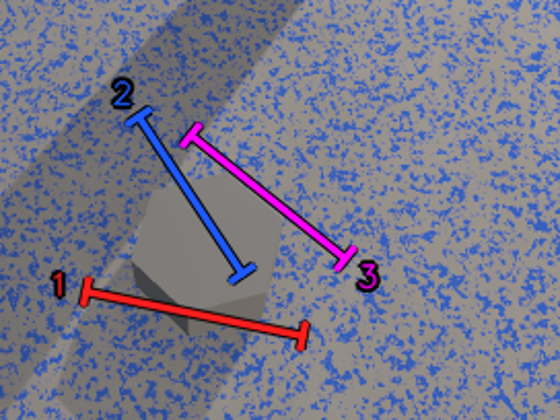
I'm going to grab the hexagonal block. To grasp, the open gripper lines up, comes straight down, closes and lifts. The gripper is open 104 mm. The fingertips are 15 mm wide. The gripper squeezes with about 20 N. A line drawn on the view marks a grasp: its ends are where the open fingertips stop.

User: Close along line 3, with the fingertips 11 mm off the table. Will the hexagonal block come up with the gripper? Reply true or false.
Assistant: false
